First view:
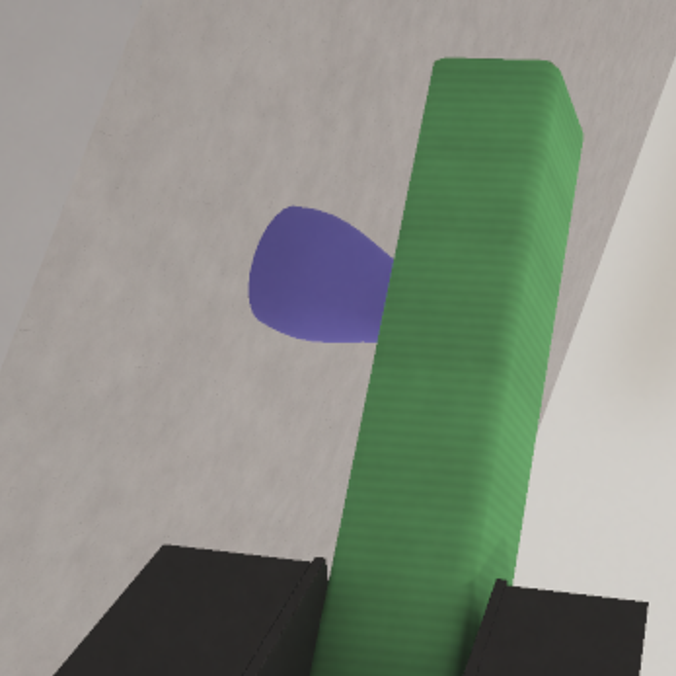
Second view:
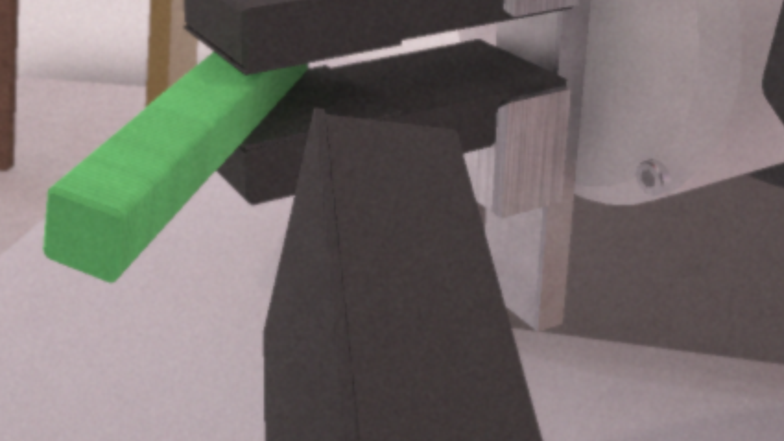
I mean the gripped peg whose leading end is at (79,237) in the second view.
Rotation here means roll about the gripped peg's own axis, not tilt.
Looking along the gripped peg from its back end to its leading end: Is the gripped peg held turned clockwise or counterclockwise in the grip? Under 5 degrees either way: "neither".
counterclockwise
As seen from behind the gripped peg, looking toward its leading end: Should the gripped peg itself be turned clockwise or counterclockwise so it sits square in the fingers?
clockwise
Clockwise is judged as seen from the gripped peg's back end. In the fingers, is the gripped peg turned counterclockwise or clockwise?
counterclockwise
